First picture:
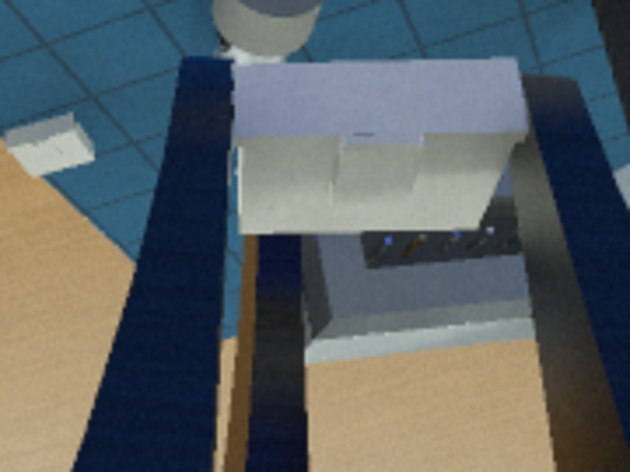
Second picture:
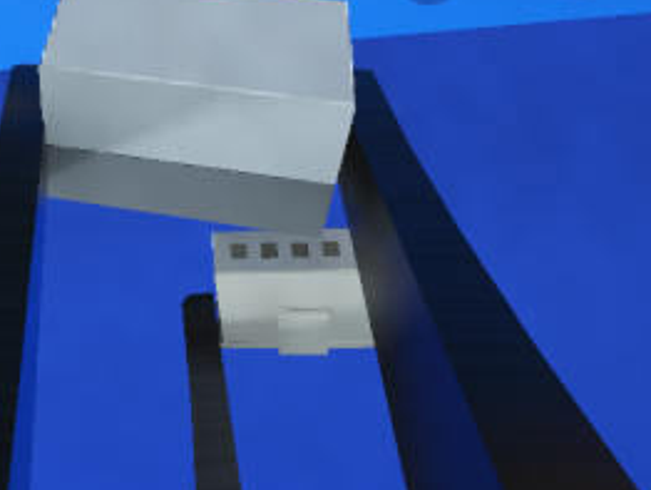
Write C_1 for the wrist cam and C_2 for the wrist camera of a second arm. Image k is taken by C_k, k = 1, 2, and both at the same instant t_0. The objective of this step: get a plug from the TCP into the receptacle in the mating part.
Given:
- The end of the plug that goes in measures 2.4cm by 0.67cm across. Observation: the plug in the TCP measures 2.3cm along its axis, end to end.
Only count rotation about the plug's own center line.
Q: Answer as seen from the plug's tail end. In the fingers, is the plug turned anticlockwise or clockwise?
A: anticlockwise
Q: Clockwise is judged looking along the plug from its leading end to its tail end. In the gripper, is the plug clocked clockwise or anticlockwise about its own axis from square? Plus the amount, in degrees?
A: clockwise, 5°
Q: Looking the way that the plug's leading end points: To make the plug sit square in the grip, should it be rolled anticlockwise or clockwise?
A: clockwise
